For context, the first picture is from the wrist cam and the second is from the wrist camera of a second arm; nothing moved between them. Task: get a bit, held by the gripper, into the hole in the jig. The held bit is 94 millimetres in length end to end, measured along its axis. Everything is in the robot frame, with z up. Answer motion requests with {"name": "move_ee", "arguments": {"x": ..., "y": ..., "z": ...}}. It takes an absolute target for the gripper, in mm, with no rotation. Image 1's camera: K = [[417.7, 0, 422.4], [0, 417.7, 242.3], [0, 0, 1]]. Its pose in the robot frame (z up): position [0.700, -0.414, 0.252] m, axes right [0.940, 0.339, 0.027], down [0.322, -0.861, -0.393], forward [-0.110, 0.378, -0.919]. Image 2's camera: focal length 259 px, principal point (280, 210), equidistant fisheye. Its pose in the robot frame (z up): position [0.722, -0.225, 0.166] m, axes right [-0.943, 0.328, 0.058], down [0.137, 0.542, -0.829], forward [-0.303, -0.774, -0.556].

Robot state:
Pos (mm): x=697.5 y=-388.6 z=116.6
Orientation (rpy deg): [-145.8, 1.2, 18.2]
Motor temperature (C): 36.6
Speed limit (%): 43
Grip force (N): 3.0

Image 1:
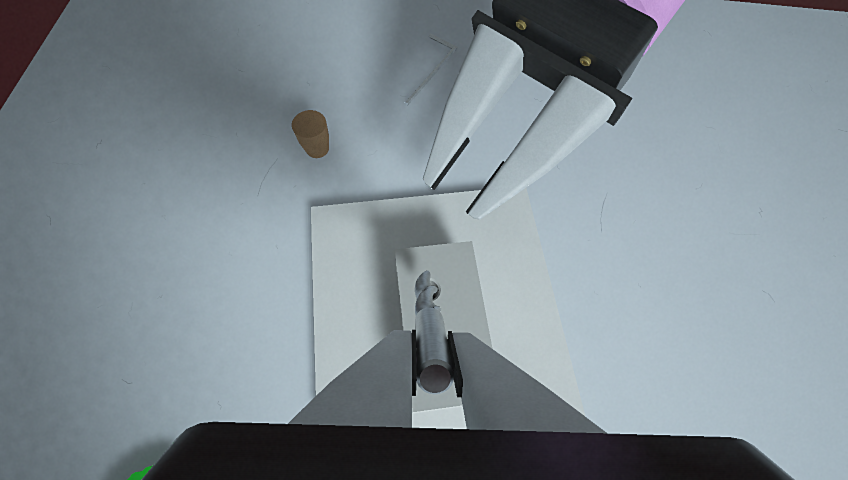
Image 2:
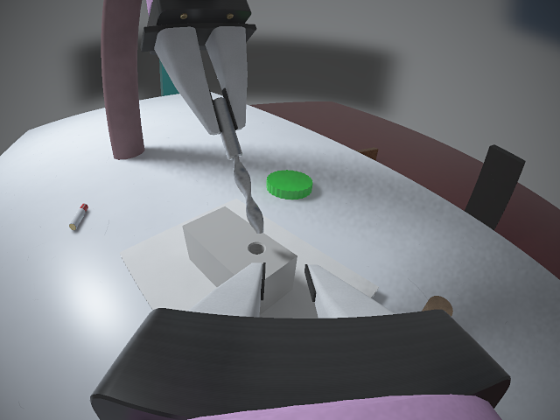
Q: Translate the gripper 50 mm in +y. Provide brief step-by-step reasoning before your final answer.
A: Now at x=697.5 y=-388.6 z=116.6
Move by x=0.0 y=50.0 z=0.0
x: 697.5 + 0.0 = 697.5
y: -388.6 + 50.0 = -338.6
z: 116.6 + 0.0 = 116.6
Answer: {"name": "move_ee", "arguments": {"x": 697.5, "y": -338.6, "z": 116.6}}
